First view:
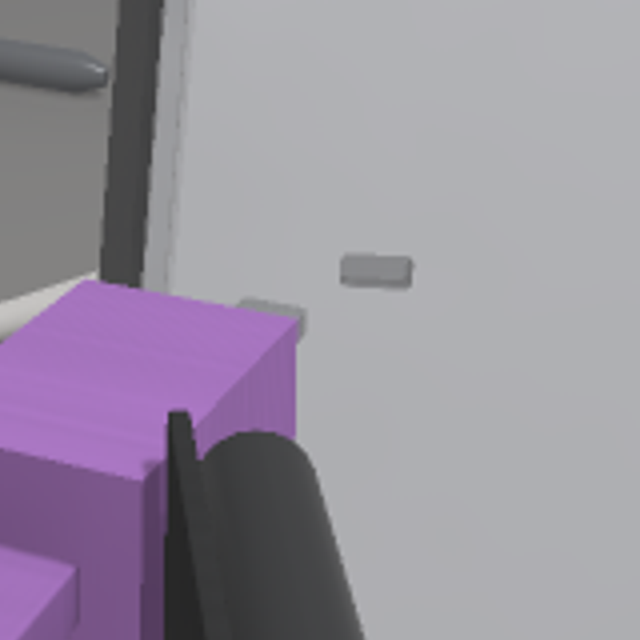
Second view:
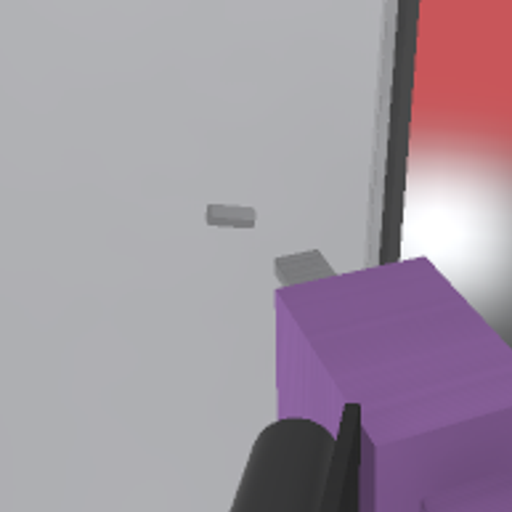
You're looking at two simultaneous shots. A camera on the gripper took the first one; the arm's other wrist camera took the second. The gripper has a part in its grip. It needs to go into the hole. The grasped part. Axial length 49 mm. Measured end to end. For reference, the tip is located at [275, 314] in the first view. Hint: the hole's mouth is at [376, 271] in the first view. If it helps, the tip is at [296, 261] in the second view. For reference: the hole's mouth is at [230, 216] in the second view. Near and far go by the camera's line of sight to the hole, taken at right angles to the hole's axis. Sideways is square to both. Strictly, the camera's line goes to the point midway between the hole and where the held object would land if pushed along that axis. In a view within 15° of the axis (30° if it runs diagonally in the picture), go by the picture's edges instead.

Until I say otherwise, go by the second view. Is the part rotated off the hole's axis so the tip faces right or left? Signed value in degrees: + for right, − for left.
-25
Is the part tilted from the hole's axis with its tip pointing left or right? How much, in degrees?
Left, 25°
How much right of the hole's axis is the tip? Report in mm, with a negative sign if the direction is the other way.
7.6
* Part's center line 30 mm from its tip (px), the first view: [72, 519]
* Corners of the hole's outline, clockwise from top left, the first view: [341, 252], [414, 257], [411, 290], [338, 286]
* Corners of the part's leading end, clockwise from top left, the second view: [273, 257], [318, 248], [318, 265], [274, 275]
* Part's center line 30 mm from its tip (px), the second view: [427, 448]
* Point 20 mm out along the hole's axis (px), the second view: [176, 323]
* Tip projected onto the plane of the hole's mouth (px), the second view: [310, 221]
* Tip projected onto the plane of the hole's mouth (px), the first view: [257, 266]
